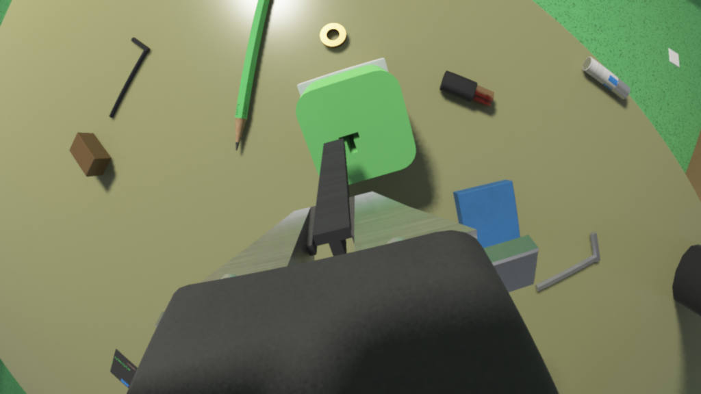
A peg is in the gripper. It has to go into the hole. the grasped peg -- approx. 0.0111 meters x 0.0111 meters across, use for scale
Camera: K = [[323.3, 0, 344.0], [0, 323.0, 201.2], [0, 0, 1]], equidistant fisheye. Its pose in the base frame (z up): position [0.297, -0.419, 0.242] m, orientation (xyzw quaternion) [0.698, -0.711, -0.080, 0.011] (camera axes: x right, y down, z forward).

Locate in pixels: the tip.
[336, 150]
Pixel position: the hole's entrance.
[351, 144]
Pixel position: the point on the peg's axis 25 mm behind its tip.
[336, 165]
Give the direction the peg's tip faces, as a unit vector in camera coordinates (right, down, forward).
[-0.02, -0.45, 0.89]
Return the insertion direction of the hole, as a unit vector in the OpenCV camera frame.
[-0.02, -0.47, 0.88]
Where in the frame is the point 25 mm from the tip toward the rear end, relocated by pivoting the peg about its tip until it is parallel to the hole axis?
[335, 167]
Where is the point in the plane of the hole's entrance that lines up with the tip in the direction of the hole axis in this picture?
[336, 143]
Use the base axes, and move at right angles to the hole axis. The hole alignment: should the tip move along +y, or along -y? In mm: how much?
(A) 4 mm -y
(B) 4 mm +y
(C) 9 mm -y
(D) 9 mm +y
C
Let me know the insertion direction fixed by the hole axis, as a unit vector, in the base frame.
[0.36, 0.10, -0.93]
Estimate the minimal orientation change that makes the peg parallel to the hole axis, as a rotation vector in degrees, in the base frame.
[0, -1, 0]
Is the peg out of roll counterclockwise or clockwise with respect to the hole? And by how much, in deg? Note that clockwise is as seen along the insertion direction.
2° clockwise
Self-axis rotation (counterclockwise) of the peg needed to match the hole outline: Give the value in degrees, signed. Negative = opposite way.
+2
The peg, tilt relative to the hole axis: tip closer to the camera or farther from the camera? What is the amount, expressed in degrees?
1° farther
